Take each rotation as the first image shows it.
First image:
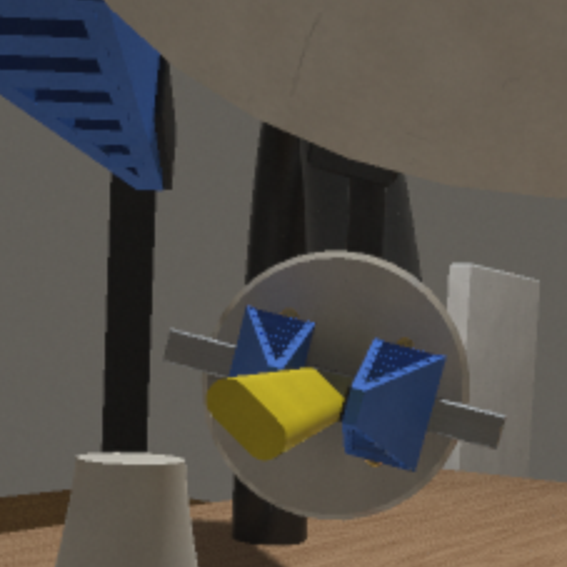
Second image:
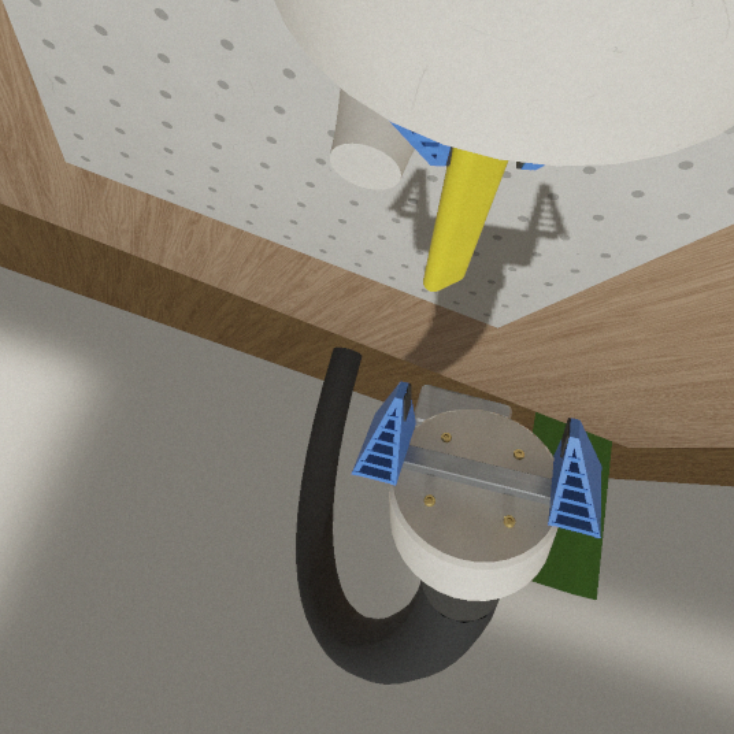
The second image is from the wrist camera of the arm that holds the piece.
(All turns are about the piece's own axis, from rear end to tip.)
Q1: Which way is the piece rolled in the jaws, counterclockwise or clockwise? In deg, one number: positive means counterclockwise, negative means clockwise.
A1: -30
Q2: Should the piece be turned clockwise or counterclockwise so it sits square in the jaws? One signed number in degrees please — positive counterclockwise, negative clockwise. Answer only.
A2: 30
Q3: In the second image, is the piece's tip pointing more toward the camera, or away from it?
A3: away
